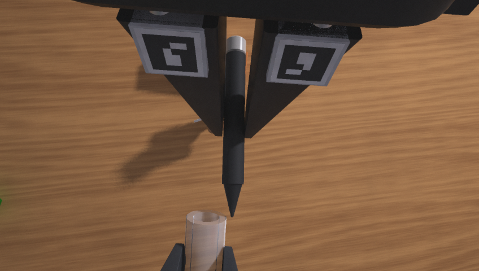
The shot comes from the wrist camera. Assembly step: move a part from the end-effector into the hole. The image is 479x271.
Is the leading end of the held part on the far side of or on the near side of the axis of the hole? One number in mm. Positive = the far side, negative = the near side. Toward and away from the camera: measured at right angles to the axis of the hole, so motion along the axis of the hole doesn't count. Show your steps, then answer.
Leading end at (232, 217), hole at (206, 216)
Gap along the axis ≈ 0.3 mm
Pushed straight in, it lands at (232, 217)
Its miss has a component of 0.3 px to the far side
Scale that way ≈ 0.84 px/mm
Offset = 0.3 / 0.84 = 0.4 mm
Answer: 0.4
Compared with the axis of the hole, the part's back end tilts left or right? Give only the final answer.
Left
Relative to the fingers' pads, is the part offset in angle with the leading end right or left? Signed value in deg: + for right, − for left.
3
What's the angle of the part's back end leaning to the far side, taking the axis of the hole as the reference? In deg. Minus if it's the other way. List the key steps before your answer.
If it were straight, the part would be seen about 69° from end-on
It's seen about 85° from end-on
Its back end leans 85 - 69 = 16° to the far side, so its leading end points to the near side
Answer: 16
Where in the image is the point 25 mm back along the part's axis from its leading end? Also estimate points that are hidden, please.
(233, 161)
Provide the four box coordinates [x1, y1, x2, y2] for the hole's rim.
[193, 212, 219, 221]
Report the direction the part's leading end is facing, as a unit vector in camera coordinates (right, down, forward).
[-0.02, 0.98, -0.20]
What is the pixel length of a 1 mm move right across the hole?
2.3
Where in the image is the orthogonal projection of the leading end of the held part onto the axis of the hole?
(206, 216)
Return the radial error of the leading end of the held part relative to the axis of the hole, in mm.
11.4 mm
